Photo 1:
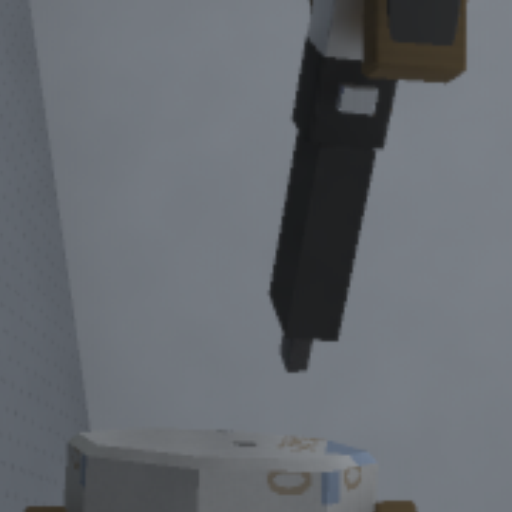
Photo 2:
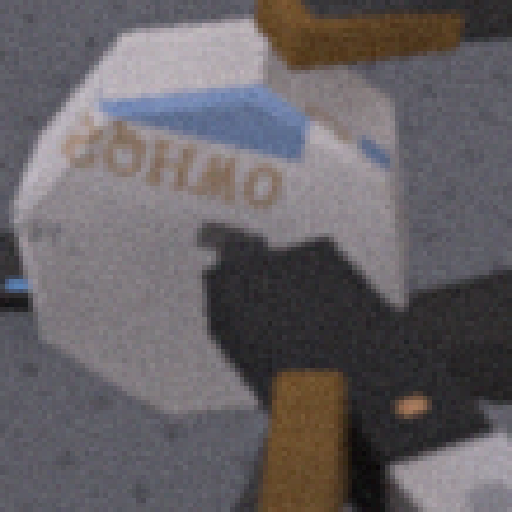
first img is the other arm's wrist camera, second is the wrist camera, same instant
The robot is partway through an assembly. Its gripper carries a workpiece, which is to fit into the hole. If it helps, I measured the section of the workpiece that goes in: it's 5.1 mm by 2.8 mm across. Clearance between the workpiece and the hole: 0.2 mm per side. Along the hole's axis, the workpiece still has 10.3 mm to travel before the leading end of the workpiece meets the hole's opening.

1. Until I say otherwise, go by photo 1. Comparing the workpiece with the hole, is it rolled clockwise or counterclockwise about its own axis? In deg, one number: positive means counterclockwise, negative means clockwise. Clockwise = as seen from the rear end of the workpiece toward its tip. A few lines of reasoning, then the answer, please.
Across its tip, its midline runs from (282, 362) to (304, 363)
Matched to the hole, that would run from (282, 360) to (304, 365)
So it's rolled about 16° counterclockwise
Answer: 16

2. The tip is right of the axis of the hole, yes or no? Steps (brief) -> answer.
Tip at (293, 362), hole at (244, 444)
Gap along the axis ≈ 10.3 mm
Pushed straight in, it lands at (289, 447)
Its miss has a component of 45.5 px right
Scale that way ≈ 8.23 px/mm
Offset = 45.5 / 8.23 = 5.5 mm
Answer: Yes

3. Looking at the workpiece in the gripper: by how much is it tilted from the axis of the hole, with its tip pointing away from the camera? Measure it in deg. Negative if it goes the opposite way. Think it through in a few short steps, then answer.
If it were straight, the workpiece would be seen about 89° from end-on
It's seen about 62° from end-on
Its rear end leans 89 - 62 = 27° towards the camera, so its tip points away from the camera
Answer: 27

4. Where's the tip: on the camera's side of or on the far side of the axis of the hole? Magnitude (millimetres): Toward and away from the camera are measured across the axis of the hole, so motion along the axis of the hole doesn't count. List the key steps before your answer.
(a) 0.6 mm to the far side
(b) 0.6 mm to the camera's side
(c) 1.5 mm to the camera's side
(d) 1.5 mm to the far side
Photo 1: tip at (293, 362), hole at (244, 444)
Photo 2: tip at (239, 250), hole at (224, 239)
Let g be the gap along the axis, d the offset away from photo 1's camera, and s the offset to the right in photo 1
s ≈ 5.5 mm
In photo 1 it looks 10.1 mm out along the axis: 1.0 g + 0.09 d = 10.1
In photo 2 it looks 1.5 mm across the axis (right is positive): -1.0 d = 1.5
Solving: g = 10.2 mm, d = -1.5 mm
Answer: c

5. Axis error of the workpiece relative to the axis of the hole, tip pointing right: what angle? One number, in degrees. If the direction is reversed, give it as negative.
-7

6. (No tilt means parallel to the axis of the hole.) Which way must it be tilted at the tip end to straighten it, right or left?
right
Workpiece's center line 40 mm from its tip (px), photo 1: (354, 41)
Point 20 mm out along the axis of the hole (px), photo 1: (252, 281)
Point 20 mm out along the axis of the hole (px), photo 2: (200, 363)
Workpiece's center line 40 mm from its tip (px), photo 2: (453, 505)
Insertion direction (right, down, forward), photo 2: [0.00, -0.38, 0.92]
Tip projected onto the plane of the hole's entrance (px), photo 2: (249, 192)

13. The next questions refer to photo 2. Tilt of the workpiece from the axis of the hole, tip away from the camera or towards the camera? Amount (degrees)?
Away, 7°
